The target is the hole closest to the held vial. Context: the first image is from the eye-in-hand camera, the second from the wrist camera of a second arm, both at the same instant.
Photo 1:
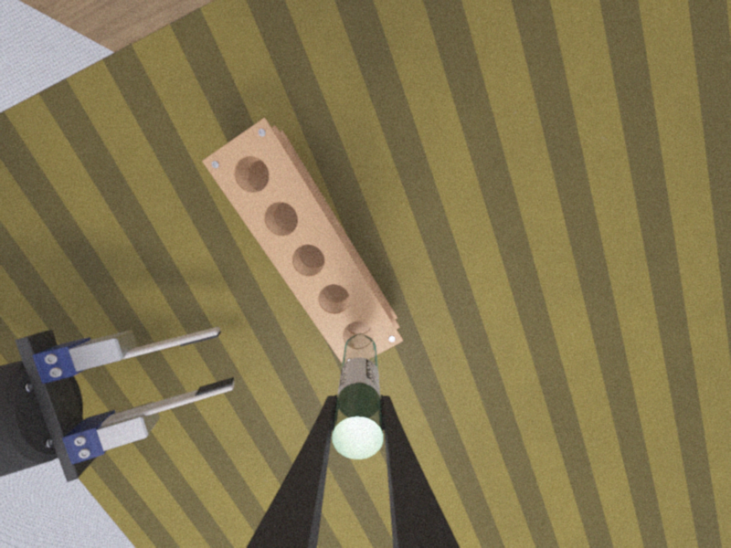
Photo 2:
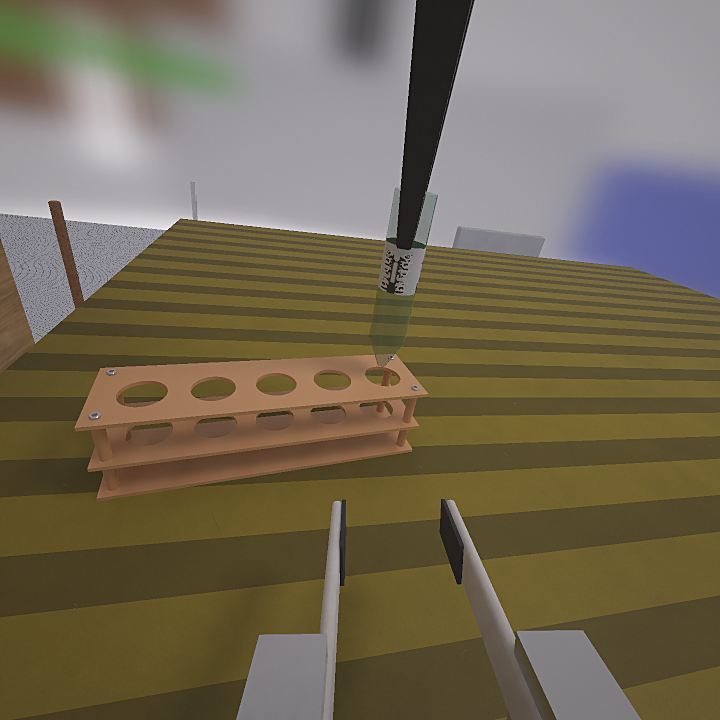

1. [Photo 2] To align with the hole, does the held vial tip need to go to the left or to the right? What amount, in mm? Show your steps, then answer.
Tip at (381, 364), hole at (382, 376)
Gap along the axis ≈ 5.9 mm
Pushed straight in, it lands at (379, 373)
Its miss has a component of 3.5 px to the left
Scale that way ≈ 1.78 px/mm
Offset = 3.5 / 1.78 = 2.0 mm
So: Right, 2.0 mm

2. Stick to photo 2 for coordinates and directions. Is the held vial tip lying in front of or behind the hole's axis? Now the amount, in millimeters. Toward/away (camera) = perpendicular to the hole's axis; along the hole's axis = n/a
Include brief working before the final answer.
Photo 2: tip at (381, 364), hole at (382, 376)
Photo 1: tip at (360, 336), hole at (357, 335)
Let g be the gap along the axis, d the offset away from photo 2's camera, and s the offset to the right in photo 2
s ≈ -2.0 mm
In photo 2 it looks 6.1 mm out along the axis: 0.86 g + 0.52 d = 6.1
In photo 1 it looks 1.8 mm across the axis (right is positive): 1.0 d + 0.09 s = 1.8
Solving: g = 5.9 mm, d = 2.0 mm
So: Behind, 2.0 mm
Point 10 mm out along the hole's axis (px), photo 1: (357, 342)
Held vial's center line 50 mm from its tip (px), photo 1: (359, 380)
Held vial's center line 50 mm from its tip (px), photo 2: (399, 277)
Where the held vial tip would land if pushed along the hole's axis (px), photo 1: (360, 332)

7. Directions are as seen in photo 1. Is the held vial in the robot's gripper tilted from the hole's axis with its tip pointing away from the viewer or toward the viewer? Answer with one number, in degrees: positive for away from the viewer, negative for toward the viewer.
0

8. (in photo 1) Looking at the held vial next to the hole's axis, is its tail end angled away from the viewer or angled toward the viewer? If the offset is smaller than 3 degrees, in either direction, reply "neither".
neither
